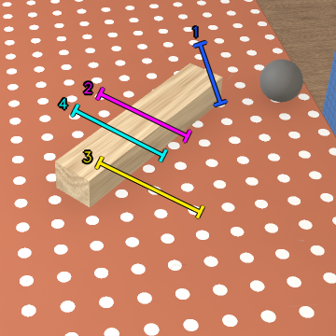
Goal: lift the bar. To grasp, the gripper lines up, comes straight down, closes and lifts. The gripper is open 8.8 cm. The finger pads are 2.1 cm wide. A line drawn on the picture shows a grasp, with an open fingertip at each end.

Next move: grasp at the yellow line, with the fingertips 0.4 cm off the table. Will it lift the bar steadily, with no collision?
No.
